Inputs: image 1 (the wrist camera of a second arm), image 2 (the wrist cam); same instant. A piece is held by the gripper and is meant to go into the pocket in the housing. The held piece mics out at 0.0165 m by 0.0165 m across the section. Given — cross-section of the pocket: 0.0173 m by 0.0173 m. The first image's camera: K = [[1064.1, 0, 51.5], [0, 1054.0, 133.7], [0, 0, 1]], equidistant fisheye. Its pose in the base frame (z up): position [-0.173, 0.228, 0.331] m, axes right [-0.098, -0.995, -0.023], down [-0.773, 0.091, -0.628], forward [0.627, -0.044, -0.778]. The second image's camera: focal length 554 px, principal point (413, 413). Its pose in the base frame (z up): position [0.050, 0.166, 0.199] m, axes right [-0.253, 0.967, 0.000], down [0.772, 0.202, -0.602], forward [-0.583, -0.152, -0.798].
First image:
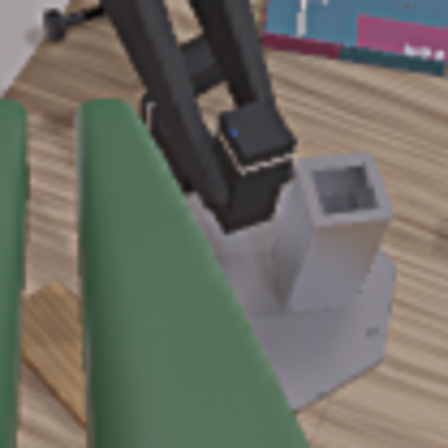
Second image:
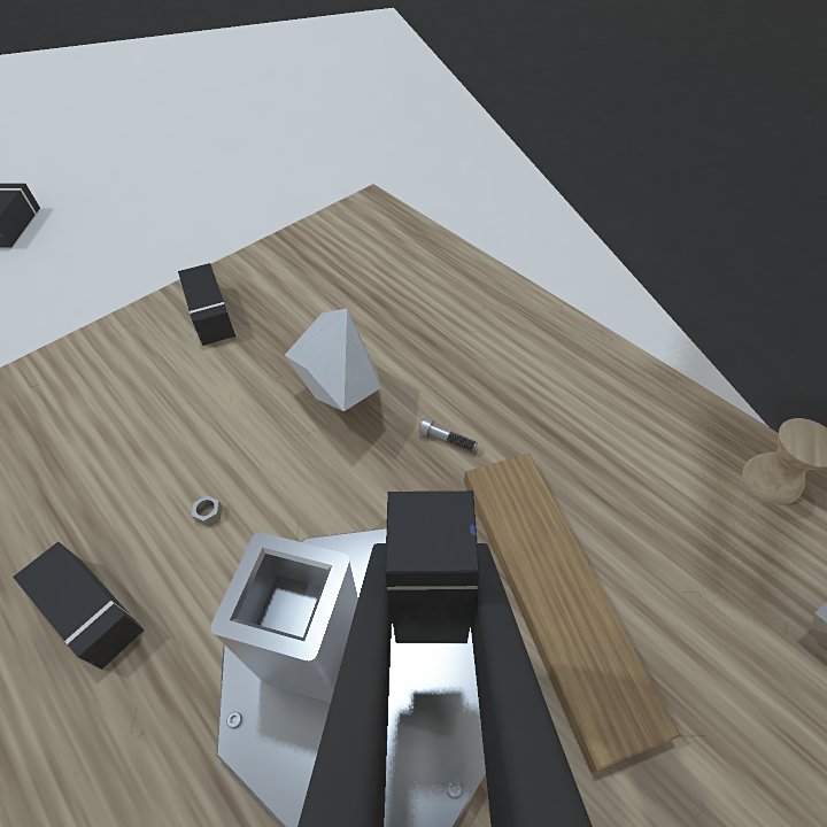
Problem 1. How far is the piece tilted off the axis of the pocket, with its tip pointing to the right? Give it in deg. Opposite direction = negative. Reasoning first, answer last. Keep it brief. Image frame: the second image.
Tip at (430, 608)
30 mm back along its center line: (431, 554)
If it were straight, that would be at (434, 559)
The difference has a component of 1.6 px to the left
At about 5.01 px/mm, that's 1.6 / 5.01 = 0.3 mm
Its tail end leans asin(0.3 / 30) = 1° that way, so its tip points to the right
So: 1
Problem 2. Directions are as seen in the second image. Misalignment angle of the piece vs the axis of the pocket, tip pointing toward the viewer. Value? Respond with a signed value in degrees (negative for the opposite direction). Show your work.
Tip at (430, 608)
30 mm back along its center line: (431, 554)
If it were straight, that would be at (434, 559)
The difference has a component of 5.9 px away from the viewer
At about 4.88 px/mm, that's 5.9 / 4.88 = 1.2 mm
Its tail end leans asin(1.2 / 30) = 2° that way, so its tip points toward the viewer
So: 2
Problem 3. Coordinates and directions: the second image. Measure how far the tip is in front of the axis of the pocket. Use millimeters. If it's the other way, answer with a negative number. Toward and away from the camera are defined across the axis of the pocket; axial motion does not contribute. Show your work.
The second image: tip at (430, 608), pocket at (282, 592)
The first image: tip at (236, 206), pocket at (344, 187)
Let g be the gap along the axis, d the offset away from the second image's camera, and s the offset to the right in the second image
s ≈ 33.7 mm
In the second image it looks -21.9 mm out along the axis: 0.39 g + 0.88 d - 0.27 s = -21.9
In the first image it looks -16.0 mm out along the axis: 0.62 g - 0.37 d - 0.69 s = -16.0
Solving: g = 2.4 mm, d = -15.6 mm
So: 15.6
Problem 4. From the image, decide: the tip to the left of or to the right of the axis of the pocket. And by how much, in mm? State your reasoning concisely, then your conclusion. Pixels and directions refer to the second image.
Tip at (430, 608), pocket at (282, 592)
Gap along the axis ≈ 2.5 mm
Pushed straight in, it lands at (430, 611)
Its miss has a component of 139.0 px to the right
Scale that way ≈ 4.13 px/mm
Offset = 139.0 / 4.13 = 33.7 mm
So: Right, 33.7 mm
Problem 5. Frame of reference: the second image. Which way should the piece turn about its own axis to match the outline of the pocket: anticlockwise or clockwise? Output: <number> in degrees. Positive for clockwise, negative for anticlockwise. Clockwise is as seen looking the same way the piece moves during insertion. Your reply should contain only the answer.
15
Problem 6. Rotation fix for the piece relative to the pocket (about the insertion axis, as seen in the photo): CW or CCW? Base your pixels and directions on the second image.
CW
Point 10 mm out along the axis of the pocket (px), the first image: (350, 169)
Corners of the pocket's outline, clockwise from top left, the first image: (312, 169), (362, 163), (376, 206), (325, 212)
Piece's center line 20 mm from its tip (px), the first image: (246, 169)
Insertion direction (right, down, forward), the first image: [0.02, 0.63, 0.78]
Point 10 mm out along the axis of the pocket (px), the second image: (274, 577)
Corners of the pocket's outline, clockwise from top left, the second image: (264, 551), (327, 568), (302, 636), (235, 617)
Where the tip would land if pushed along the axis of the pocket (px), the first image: (235, 211)
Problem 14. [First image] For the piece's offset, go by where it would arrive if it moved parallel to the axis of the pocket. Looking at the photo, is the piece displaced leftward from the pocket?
Yes
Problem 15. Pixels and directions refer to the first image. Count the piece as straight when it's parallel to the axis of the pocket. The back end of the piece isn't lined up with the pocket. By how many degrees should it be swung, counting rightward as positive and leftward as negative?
-2°
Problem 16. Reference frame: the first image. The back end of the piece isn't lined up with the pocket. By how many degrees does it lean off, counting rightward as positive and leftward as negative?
+2°
